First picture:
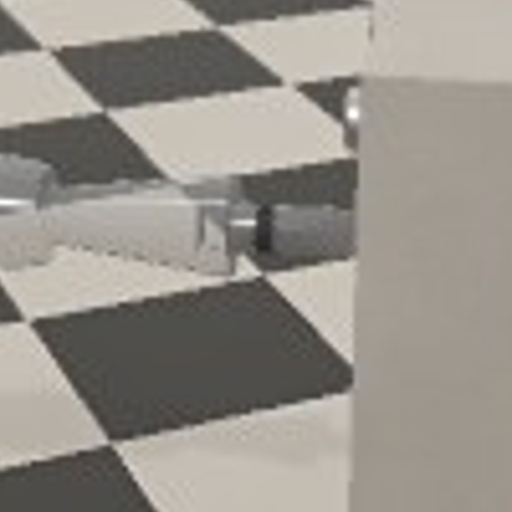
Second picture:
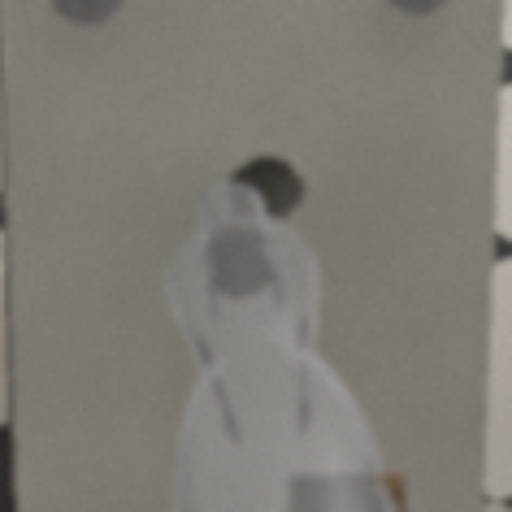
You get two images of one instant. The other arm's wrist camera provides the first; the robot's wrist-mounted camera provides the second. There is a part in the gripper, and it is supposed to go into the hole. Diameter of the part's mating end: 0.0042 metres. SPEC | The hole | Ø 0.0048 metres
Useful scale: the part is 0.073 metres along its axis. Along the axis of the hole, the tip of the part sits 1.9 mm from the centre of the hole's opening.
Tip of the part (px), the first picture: (352,234)
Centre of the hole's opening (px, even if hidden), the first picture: (371,243)
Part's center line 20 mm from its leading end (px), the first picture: (126,220)
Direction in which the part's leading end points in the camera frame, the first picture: [0.99, 0.08, -0.08]
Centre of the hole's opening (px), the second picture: (265,192)
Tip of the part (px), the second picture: (230,211)
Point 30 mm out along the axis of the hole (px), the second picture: (313,415)
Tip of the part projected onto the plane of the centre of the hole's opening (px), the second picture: (227,199)
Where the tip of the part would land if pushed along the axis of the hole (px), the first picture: (373,235)
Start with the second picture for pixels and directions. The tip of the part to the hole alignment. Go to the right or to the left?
Right
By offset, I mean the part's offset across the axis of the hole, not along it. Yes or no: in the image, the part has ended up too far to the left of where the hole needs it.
Yes
